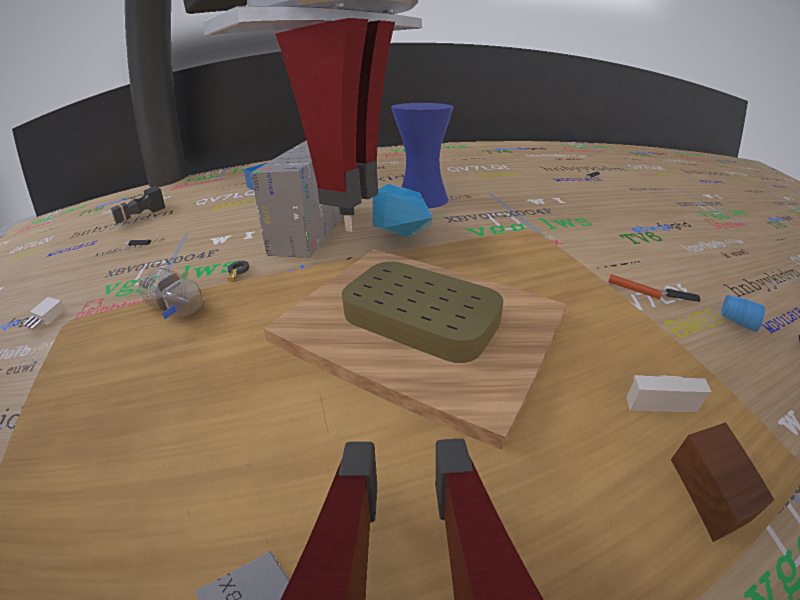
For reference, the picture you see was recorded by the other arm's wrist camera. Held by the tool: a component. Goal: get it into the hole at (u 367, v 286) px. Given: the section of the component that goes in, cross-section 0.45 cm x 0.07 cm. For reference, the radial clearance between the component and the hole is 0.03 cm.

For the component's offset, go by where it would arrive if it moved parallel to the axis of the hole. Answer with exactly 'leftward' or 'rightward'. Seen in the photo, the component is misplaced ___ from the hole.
leftward
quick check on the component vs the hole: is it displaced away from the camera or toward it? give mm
away from the camera, 6.6 mm
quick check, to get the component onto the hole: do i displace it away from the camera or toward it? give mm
toward the camera, 6.6 mm
